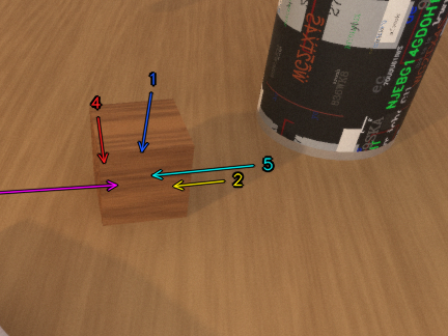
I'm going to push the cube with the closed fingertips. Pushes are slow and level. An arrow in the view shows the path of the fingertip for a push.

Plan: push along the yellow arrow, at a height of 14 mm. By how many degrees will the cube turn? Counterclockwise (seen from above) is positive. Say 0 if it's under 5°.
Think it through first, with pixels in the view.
The push goes from [223, 181] to [174, 186].
In the view, it goes mostly left.
The center of mass is at [138, 161]. Projected to the push's height, it's at [138, 170].
The push's line passes below the center of mass.
Pushing left, below the center of mass, turns it clockwise.
Answer: -16
